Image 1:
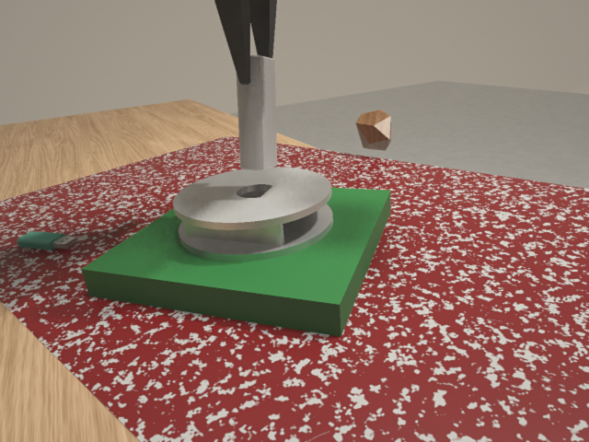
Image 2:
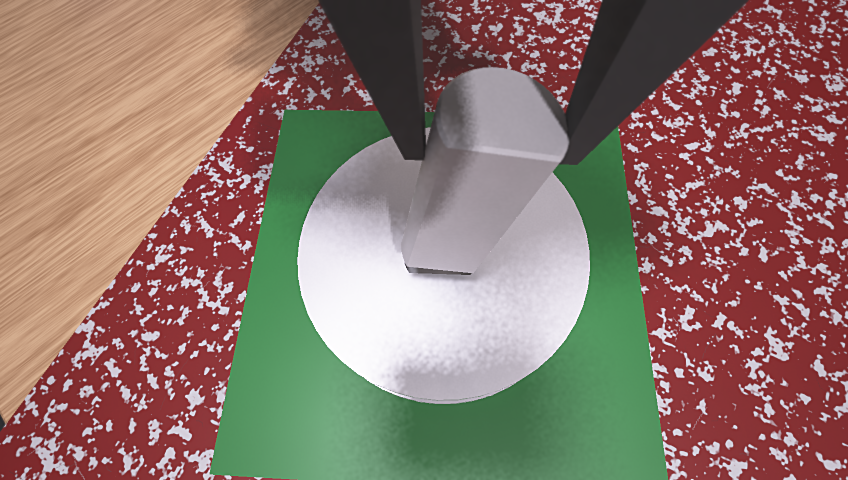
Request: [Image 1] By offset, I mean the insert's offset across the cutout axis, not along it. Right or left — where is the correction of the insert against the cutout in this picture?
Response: Left

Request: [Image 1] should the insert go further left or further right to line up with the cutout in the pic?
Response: further left

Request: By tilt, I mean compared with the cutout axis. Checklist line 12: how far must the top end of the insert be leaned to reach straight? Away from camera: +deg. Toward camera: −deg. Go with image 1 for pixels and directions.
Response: -9°

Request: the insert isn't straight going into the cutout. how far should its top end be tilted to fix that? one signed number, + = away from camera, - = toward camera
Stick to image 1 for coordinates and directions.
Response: -9°

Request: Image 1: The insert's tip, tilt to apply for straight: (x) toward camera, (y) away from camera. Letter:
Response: y

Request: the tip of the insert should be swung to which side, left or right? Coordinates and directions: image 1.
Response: right

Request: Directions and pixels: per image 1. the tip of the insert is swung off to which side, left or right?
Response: left

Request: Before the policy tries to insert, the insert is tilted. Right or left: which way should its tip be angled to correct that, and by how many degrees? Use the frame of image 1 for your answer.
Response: Right, 5 degrees

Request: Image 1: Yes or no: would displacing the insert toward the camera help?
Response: No

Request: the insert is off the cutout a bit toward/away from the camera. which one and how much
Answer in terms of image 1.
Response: toward, 2 mm
